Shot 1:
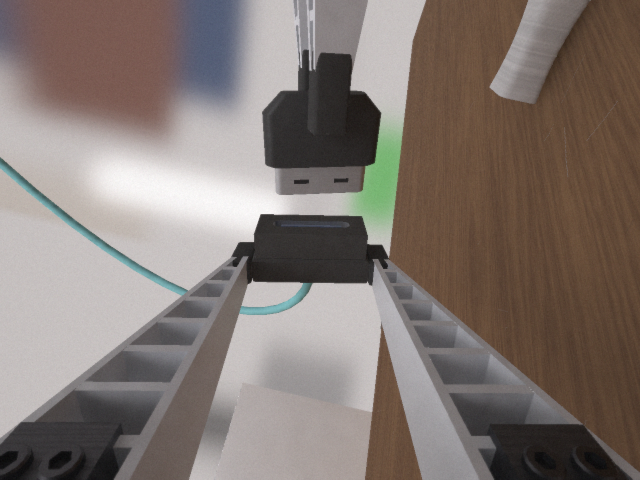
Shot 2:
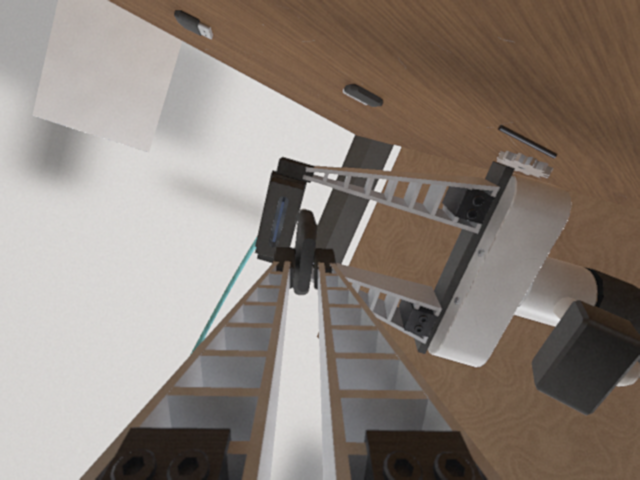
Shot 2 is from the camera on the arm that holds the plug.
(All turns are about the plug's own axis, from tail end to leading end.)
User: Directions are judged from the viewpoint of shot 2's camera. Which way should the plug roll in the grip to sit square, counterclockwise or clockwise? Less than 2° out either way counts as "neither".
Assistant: counterclockwise

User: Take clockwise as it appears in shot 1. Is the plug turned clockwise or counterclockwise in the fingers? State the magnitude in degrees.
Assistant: clockwise, 5°
